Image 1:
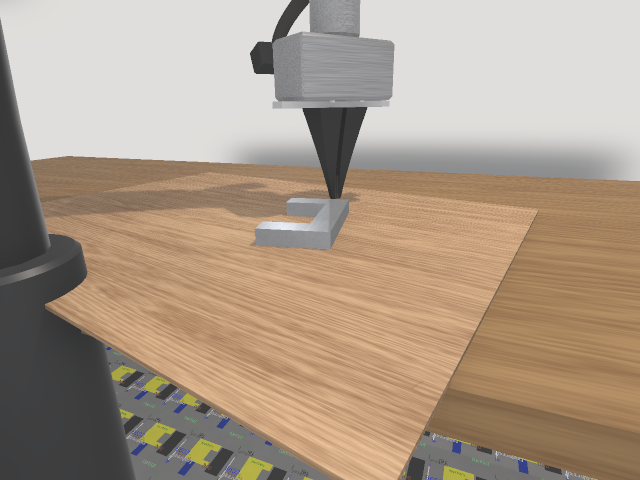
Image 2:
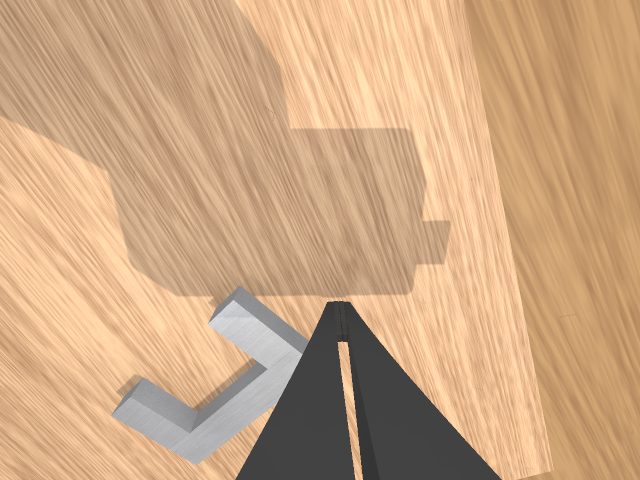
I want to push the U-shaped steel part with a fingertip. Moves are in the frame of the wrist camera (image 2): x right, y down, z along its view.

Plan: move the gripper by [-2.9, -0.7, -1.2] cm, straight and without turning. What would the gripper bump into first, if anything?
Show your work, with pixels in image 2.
Path of the gripper's tip: [338, 304] to [273, 294]
Height above the table: 0.7 cm to 1.6 cm
Nothing is in the way.
Answer: Nothing
